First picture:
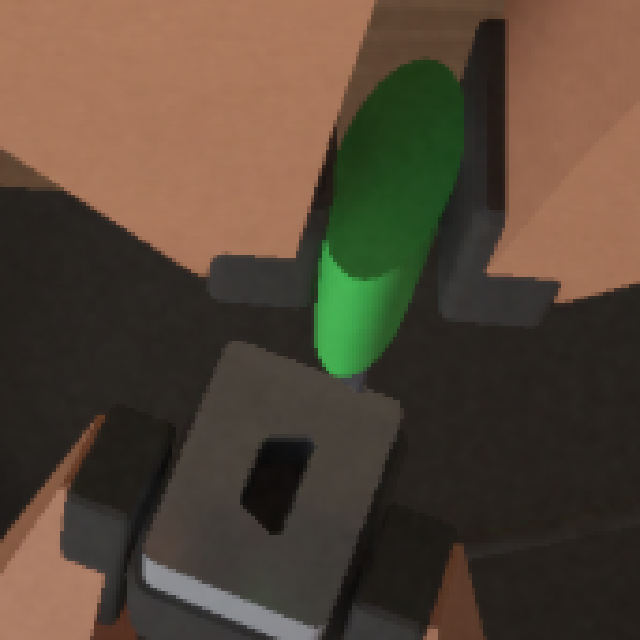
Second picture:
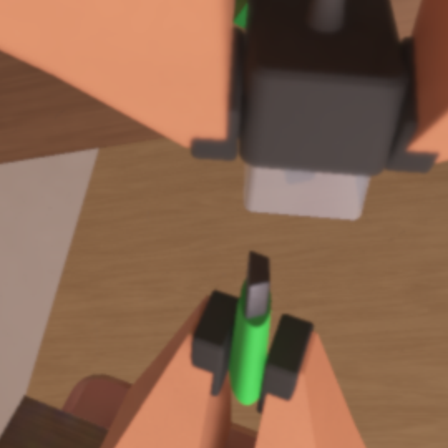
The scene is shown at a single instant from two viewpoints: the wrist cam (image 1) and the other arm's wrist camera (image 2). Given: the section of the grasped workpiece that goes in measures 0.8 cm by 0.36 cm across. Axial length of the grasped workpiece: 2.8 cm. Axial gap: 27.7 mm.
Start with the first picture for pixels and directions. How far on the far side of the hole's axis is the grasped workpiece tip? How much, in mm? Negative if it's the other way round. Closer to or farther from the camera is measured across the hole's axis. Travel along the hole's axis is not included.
3
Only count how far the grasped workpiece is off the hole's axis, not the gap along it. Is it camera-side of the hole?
No.
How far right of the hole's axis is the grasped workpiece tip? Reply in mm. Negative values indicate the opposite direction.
3
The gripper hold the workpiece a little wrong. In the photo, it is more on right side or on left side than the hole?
Right side
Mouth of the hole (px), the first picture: (274,479)
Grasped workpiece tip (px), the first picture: (356,333)
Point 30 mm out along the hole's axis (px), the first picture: (300,355)
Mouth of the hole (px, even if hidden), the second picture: (299,162)
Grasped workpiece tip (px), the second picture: (259,268)
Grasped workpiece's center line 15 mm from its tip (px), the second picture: (252,326)
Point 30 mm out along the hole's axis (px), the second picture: (275,297)
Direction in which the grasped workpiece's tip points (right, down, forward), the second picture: [0.03, -0.81, -0.59]
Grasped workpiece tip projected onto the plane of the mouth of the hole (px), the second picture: (278,143)
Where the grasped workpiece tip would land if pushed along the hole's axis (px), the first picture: (324,450)
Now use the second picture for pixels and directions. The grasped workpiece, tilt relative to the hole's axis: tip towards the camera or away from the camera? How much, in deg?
1° away
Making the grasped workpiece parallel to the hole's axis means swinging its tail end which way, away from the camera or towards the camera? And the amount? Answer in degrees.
1° away
